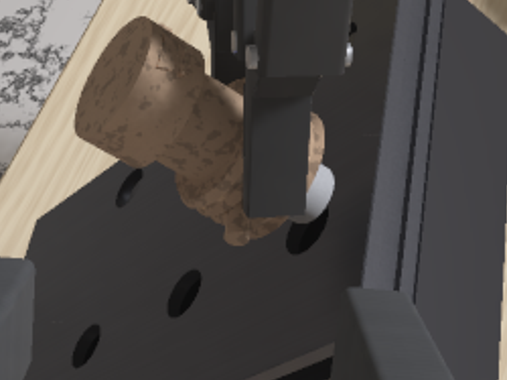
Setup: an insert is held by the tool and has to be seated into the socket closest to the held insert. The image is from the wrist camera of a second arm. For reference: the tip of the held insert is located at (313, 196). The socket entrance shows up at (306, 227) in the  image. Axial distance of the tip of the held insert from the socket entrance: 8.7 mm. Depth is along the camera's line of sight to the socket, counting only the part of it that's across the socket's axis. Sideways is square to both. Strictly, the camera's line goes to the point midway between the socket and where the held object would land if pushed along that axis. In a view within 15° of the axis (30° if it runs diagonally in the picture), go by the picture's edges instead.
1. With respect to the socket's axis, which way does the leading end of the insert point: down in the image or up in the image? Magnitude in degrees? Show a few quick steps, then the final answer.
Leading end at (313, 196)
50 mm back along its center line: (144, 96)
If it were straight, that would be at (148, 85)
The difference has a component of 12.0 px down in the image
At about 4.59 px/mm, that's 12.0 / 4.59 = 2.6 mm
Its tail end leans asin(2.6 / 50) = 3° that way, so its leading end points up in the image
So: up, 3°
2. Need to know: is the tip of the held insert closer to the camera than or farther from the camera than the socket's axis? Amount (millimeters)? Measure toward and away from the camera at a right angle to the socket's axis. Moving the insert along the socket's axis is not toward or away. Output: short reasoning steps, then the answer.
Leading end at (313, 196), socket at (306, 227)
Gap along the axis ≈ 8.7 mm
Pushed straight in, it lands at (339, 214)
Its miss has a component of 19.9 px closer to the camera
Scale that way ≈ 2.01 px/mm
Offset = 19.9 / 2.01 = 9.9 mm
So: closer, 9.9 mm
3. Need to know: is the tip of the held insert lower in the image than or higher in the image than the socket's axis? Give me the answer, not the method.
higher
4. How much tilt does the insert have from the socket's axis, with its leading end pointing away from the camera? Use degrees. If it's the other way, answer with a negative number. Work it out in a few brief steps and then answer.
If it were straight, the insert would be seen about 61° from end-on
It's seen about 60° from end-on
Its tail end leans 61 - 60 = 1° closer to the camera, so its leading end points farther from the camera
So: 1
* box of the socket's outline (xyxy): [286, 200, 328, 255]
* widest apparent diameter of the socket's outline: 62 px
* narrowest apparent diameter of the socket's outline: 30 px
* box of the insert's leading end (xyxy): [294, 170, 334, 223]
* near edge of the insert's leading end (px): (326, 204)
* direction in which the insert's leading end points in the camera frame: [0.78, 0.39, 0.49]
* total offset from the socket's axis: 12.3 mm
